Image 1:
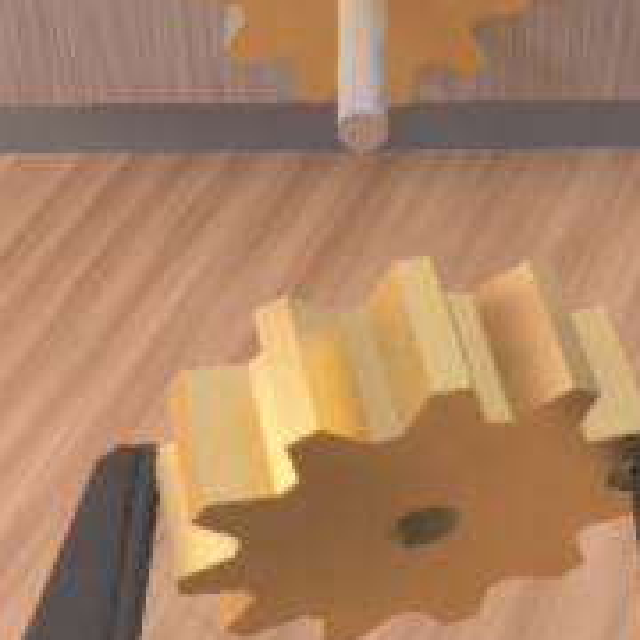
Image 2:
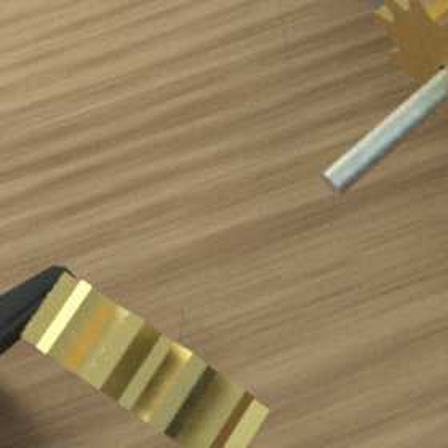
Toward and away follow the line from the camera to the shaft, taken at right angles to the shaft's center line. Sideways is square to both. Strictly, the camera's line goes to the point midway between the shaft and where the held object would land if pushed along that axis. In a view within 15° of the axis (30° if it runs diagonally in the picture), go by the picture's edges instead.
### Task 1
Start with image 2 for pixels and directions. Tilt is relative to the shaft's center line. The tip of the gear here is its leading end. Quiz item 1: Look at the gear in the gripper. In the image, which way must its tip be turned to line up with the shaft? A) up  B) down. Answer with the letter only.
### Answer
B
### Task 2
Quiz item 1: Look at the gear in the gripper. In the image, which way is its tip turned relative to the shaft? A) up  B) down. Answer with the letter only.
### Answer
A
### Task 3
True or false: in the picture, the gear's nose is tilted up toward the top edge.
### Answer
True
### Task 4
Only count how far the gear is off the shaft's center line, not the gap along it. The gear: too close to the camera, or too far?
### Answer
Too close
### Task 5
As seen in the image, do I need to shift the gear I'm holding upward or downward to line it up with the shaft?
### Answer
upward
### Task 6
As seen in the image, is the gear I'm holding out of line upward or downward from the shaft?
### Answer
downward
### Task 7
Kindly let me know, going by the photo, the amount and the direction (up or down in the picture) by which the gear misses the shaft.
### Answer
Down, 1.7 mm
